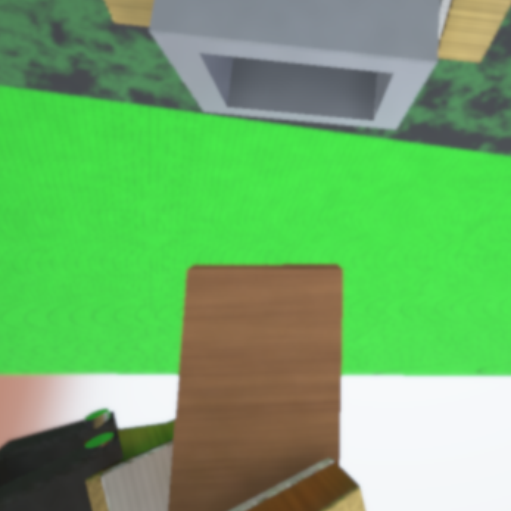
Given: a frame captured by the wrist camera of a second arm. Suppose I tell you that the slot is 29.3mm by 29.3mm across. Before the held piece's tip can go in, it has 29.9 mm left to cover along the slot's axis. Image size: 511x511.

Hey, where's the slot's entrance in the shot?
(300, 92)
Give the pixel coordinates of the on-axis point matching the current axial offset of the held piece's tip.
(282, 265)
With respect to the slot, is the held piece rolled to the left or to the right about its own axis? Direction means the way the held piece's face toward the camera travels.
Right
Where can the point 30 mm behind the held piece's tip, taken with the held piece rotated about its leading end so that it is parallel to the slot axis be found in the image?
(249, 451)
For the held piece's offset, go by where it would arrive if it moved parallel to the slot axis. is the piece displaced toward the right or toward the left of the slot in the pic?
toward the left
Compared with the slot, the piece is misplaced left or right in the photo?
Left
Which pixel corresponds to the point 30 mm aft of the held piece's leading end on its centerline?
(260, 451)
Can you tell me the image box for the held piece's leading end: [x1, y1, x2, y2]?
[193, 263, 337, 265]
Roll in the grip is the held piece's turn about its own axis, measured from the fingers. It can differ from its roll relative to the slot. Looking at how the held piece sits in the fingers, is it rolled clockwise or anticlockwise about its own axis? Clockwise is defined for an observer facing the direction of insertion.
Anticlockwise
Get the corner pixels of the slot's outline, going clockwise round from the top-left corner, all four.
(198, 52), (393, 73), (373, 120), (226, 107)
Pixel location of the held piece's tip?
(269, 264)
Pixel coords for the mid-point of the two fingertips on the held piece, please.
(309, 477)
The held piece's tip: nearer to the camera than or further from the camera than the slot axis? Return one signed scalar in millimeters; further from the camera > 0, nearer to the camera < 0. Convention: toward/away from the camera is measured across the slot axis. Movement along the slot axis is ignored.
+8.0
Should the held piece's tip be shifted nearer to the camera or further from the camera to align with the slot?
Nearer
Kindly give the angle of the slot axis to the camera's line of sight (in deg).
72.8°
